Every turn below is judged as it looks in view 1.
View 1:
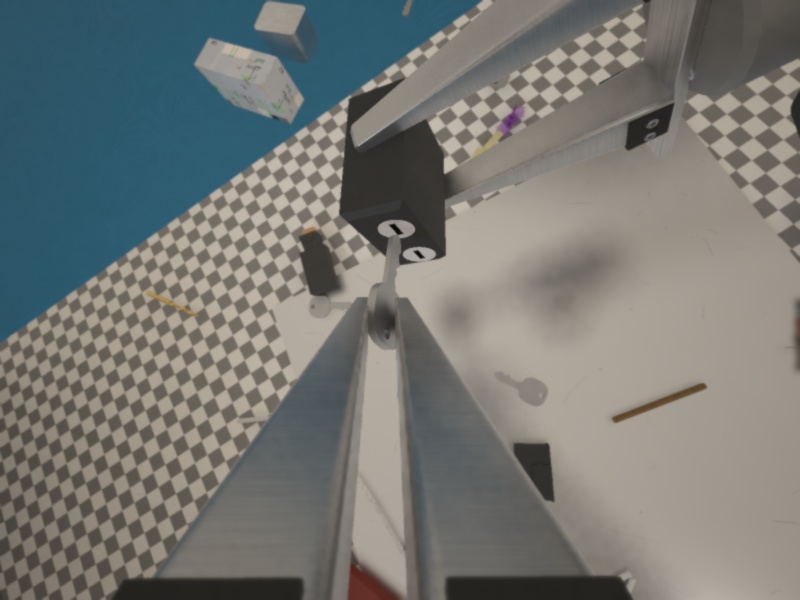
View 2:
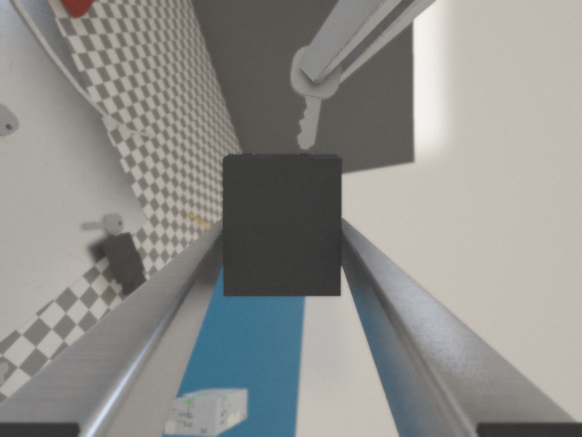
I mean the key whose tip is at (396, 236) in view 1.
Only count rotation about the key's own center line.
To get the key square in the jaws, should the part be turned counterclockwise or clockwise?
clockwise
